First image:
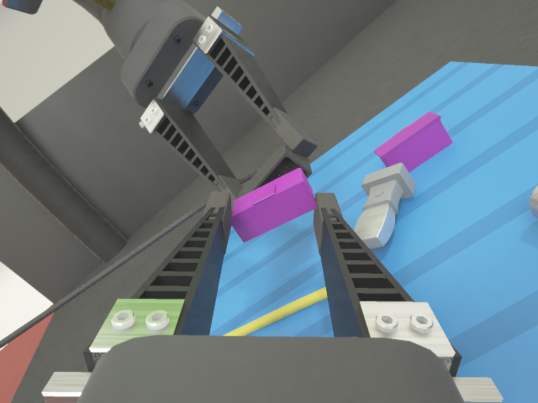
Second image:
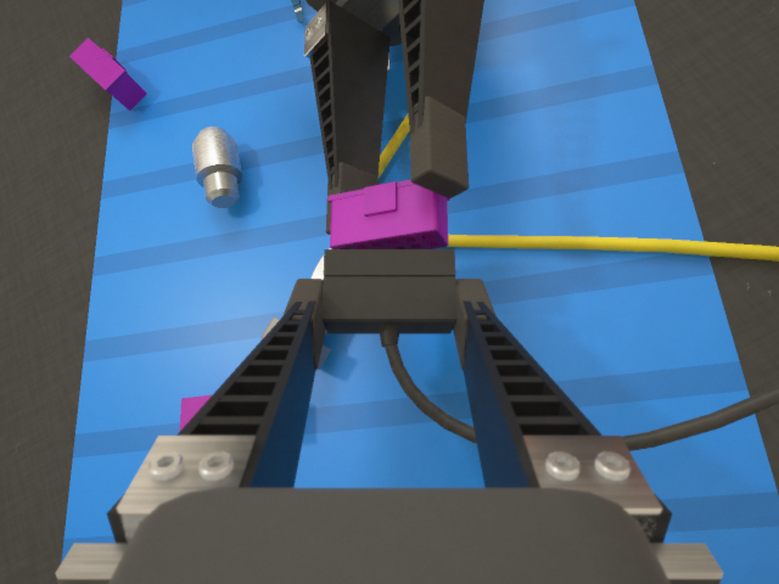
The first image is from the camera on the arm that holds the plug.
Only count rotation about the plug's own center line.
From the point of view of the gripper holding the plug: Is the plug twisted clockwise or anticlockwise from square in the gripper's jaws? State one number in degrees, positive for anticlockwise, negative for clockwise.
29
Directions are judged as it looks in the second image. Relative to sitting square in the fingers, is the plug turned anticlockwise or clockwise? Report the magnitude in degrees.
Clockwise, 29 degrees
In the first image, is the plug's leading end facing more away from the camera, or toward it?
Away
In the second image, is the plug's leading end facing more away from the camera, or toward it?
Toward
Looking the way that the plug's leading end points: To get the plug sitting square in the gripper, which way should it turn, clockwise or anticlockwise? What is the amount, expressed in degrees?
Clockwise, 29 degrees
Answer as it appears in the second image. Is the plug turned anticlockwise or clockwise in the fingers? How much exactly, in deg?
Clockwise, 29 degrees
